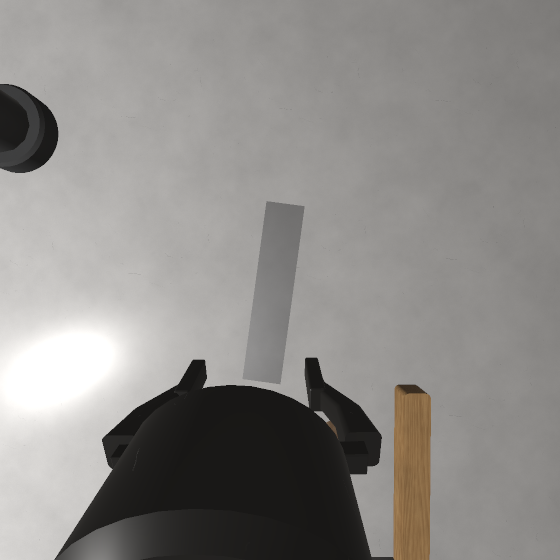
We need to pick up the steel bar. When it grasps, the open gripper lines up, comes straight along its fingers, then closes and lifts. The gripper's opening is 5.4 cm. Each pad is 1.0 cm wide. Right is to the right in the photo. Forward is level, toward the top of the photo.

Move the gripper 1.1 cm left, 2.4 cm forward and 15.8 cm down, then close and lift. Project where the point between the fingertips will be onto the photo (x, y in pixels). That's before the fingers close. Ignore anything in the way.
[259, 300]

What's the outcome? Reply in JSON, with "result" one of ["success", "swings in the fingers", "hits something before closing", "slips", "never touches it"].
{"result": "hits something before closing"}
